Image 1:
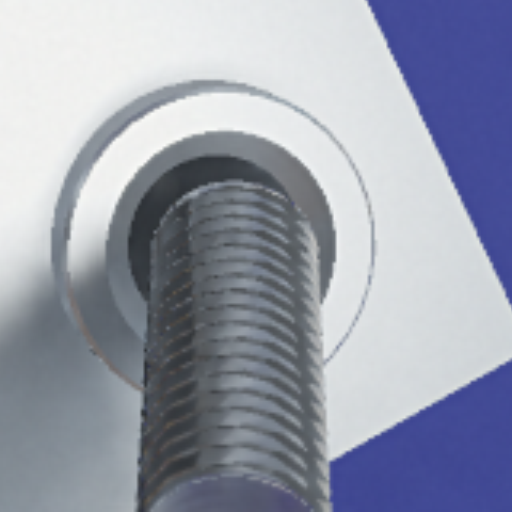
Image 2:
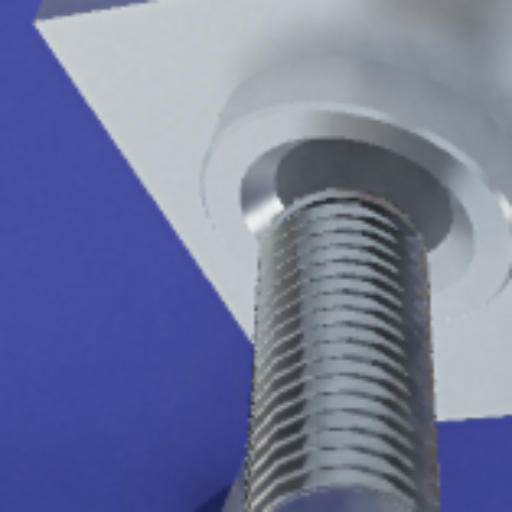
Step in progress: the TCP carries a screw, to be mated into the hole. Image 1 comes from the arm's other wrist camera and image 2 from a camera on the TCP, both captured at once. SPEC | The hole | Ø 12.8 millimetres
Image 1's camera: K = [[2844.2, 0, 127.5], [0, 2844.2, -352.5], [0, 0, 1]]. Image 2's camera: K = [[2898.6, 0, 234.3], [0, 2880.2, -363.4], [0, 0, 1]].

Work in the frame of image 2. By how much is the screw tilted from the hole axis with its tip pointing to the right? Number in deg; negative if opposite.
-9
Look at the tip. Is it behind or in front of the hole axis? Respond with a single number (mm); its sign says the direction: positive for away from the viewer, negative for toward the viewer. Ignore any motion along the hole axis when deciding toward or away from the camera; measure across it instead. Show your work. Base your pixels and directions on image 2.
Image 2: tip at (343, 260), hole at (356, 221)
Image 1: tip at (234, 252), hole at (222, 249)
Let g be the gap along the axis, d the offset away from image 2's camera, and s the offset to the right in image 2
s ≈ 0.0 mm
In image 2 it looks 2.8 mm out along the axis: 0.78 g + 0.62 d = 2.8
In image 1 it looks -0.3 mm across the axis (down is positive): -0.92 d + 0.4 s = -0.3
Solving: g = 3.3 mm, d = 0.3 mm
So: +0.3
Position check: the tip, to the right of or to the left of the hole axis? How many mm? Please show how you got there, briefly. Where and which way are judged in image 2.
Tip at (343, 260), hole at (356, 221)
Gap along the axis ≈ 3.3 mm
Pushed straight in, it lands at (354, 223)
Its miss has a component of 0.6 px to the left
Scale that way ≈ 14.48 px/mm
Offset = 0.6 / 14.48 = 0.0 mm
So: 0.0 mm
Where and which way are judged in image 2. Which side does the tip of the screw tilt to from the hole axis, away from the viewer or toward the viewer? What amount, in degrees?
away, 23°
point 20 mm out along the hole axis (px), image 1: (295, 299)
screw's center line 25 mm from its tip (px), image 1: (233, 460)
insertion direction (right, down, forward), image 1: [-0.20, 0.05, 0.98]
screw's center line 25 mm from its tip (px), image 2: (341, 472)
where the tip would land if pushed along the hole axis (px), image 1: (223, 244)
